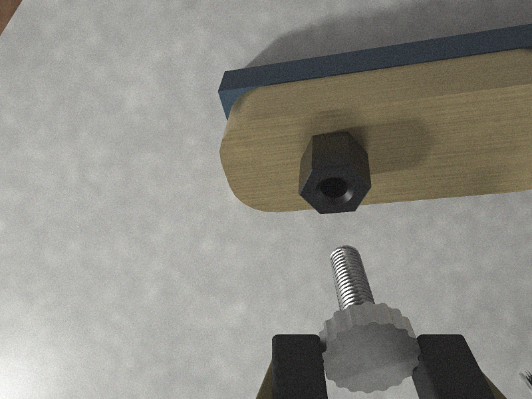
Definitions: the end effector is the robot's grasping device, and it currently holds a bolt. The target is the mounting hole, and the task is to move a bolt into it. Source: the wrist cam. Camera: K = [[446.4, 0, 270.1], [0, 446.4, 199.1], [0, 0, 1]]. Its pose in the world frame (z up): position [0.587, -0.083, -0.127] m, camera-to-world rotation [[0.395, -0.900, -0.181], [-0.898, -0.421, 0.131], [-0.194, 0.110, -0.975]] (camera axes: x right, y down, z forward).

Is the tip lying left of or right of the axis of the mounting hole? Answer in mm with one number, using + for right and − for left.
+1.9
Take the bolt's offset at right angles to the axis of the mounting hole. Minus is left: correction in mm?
-1.9 mm
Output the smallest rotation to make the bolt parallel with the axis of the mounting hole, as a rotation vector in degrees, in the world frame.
[1, -15, -5]
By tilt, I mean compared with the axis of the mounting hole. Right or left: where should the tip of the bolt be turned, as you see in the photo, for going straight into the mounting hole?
right
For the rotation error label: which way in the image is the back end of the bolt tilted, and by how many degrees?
Right, 6.8°
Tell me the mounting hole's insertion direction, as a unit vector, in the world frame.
[0.52, 0.30, -0.80]
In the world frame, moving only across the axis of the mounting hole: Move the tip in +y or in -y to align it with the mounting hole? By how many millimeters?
-y, 0.5 mm
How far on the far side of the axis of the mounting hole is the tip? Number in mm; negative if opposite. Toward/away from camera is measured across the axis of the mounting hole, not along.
-6.5
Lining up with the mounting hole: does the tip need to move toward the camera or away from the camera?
away
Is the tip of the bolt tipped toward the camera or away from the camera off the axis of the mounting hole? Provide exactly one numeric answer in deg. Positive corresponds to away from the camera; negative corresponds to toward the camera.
+14.6
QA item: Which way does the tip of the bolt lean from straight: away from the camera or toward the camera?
The tip leans 14.6° away from the camera.
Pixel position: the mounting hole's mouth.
(334, 191)
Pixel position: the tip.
(344, 257)
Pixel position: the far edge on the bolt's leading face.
(345, 269)
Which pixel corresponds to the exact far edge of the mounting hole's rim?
(334, 201)
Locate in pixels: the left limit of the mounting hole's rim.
(320, 192)
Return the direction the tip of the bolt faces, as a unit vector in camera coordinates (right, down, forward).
[0.00, -0.47, 0.88]
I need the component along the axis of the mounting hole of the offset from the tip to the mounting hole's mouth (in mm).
26.3 mm
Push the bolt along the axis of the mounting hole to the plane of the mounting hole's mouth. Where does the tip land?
(341, 171)
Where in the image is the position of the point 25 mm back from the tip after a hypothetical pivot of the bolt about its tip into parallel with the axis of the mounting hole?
(349, 383)
